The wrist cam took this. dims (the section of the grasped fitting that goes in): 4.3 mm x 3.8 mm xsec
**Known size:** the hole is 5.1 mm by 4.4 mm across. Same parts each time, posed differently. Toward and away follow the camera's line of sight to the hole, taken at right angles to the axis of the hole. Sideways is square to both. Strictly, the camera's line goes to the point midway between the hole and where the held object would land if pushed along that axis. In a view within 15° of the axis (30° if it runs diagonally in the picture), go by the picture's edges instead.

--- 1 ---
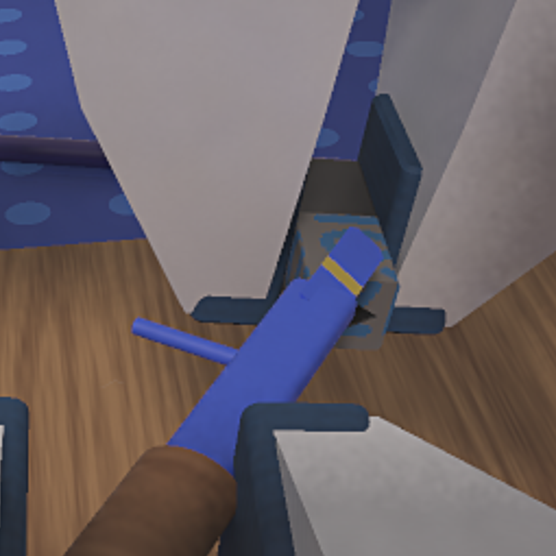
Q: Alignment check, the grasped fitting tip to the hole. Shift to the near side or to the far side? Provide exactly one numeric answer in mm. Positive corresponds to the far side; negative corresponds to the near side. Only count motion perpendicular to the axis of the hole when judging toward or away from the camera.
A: +8.0
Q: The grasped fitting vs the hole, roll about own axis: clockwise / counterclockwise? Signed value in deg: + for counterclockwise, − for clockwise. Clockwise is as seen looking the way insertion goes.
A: +3
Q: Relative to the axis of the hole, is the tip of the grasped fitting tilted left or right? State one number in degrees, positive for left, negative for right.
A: -26
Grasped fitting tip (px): [363, 243]

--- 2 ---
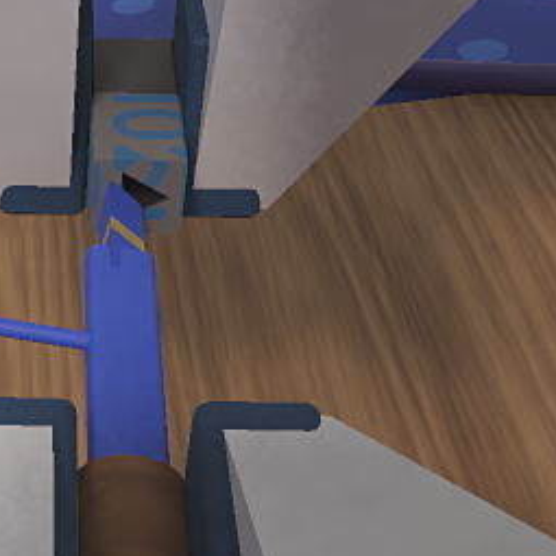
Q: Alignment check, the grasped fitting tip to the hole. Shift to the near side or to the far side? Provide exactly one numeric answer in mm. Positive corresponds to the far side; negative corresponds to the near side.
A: +0.8
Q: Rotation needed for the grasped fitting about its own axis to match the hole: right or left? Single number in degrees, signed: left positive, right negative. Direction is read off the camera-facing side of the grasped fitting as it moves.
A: +11
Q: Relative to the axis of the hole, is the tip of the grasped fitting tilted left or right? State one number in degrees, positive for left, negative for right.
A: 0
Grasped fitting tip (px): [115, 193]

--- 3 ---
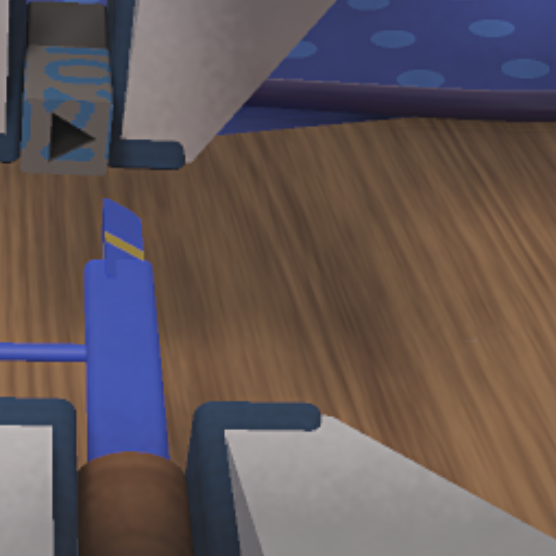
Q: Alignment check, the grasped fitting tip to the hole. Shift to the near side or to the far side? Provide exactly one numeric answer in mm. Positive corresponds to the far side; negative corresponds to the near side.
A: -2.2
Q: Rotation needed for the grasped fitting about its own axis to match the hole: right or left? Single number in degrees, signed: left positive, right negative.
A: -2
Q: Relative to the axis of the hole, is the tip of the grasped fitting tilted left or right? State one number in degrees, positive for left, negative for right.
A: 0
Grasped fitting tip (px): [114, 210]

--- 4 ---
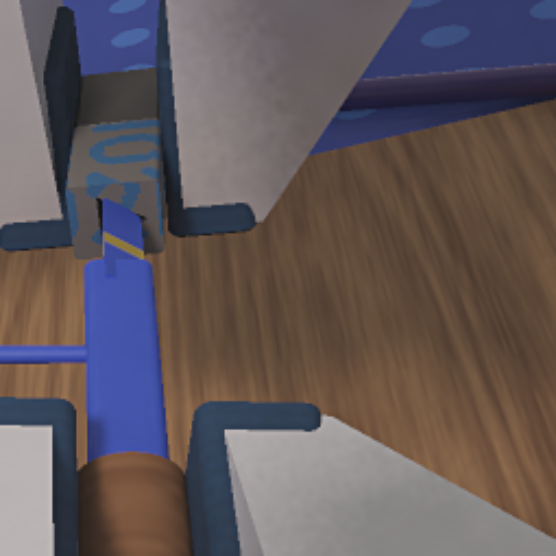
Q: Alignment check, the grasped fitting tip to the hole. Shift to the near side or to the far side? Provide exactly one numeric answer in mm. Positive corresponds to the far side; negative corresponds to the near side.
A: +1.3
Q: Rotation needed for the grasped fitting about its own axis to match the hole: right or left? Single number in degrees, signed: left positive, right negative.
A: +7
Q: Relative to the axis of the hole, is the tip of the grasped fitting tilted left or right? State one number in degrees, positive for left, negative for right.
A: +4
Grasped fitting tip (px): [114, 210]

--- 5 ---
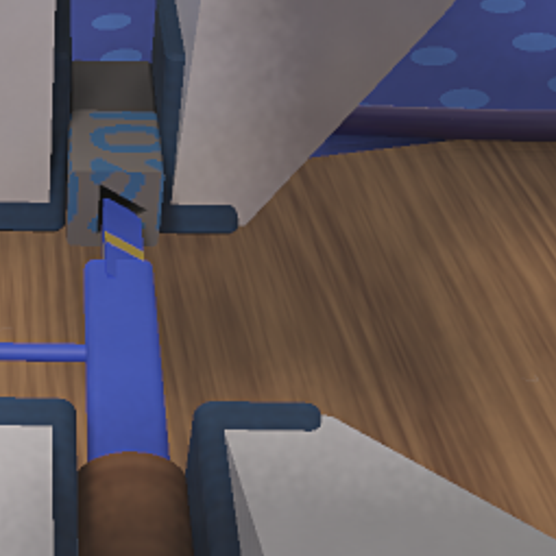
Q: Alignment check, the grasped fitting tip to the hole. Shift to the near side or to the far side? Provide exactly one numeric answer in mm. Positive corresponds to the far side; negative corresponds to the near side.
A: 0.0
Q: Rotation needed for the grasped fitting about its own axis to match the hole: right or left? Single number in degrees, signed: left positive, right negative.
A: 0
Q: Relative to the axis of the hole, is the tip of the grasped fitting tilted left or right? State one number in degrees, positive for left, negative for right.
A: 0
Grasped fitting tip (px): [114, 210]

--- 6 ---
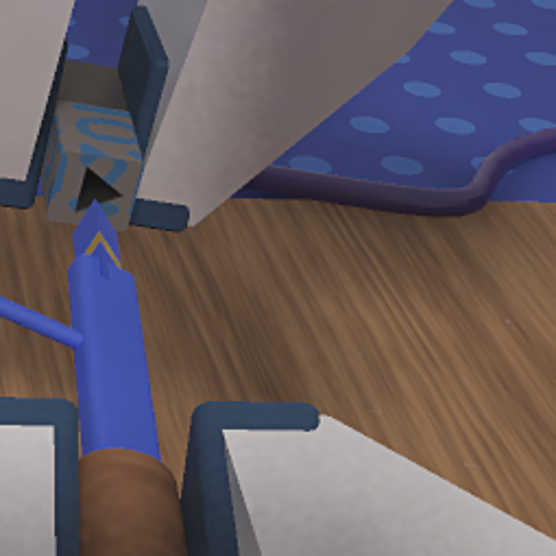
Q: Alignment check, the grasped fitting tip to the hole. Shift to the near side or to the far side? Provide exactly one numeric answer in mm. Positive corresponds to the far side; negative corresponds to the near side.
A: +4.4
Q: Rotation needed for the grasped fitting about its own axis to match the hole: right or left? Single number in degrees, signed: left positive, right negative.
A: +17
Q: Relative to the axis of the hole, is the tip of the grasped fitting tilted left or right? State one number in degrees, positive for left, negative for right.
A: -2
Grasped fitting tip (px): [94, 214]

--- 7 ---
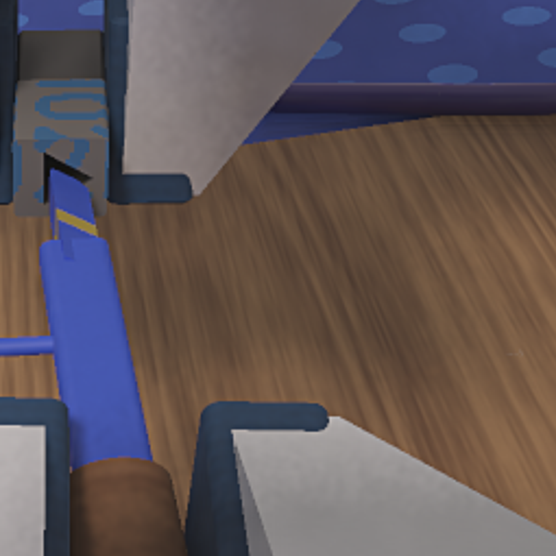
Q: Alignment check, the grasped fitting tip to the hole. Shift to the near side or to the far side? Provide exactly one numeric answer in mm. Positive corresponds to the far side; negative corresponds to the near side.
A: 0.0
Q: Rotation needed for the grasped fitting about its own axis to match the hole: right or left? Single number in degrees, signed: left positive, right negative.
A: +1
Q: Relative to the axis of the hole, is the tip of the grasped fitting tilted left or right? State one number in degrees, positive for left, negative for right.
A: +6
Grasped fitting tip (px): [60, 180]
